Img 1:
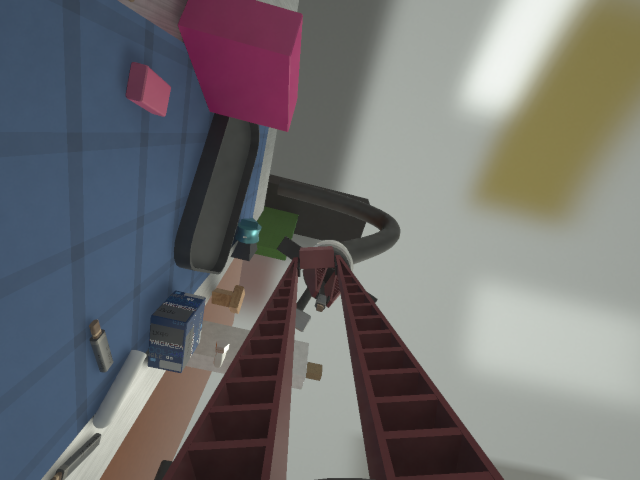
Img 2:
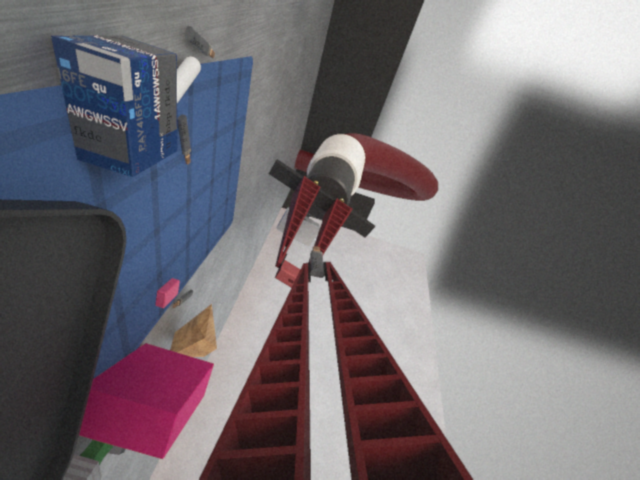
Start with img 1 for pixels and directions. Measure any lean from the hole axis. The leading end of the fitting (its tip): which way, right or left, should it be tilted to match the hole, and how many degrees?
Right, 4°
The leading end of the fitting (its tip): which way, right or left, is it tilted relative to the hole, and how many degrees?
Left, 4°
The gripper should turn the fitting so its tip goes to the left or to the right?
So the tip goes to the right.
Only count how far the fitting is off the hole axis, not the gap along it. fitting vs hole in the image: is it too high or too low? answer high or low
low
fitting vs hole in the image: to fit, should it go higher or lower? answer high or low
high
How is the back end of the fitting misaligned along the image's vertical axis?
Tilted down
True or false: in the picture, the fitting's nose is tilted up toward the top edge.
True
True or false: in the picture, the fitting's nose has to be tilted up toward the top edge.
False
